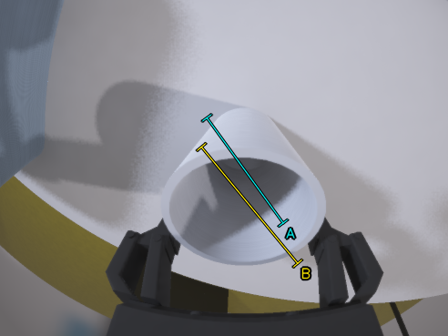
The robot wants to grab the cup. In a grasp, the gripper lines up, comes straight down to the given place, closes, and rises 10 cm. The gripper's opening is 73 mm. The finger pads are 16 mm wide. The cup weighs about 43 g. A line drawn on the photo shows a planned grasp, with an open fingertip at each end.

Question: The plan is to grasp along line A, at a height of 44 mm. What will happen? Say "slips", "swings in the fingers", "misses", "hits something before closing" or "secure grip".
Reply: secure grip
